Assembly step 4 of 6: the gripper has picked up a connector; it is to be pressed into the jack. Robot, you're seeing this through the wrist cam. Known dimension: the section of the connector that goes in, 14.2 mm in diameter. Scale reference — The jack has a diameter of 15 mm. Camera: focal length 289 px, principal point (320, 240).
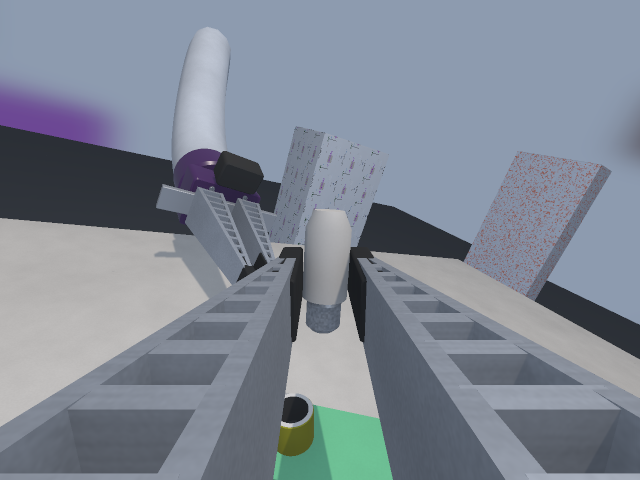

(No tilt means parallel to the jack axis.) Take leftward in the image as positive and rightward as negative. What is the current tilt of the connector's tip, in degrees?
3°
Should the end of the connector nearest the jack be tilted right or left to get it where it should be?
right
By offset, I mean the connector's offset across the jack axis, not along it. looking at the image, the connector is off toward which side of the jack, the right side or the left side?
the right side
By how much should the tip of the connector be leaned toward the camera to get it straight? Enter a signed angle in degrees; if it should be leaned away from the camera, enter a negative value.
-4°
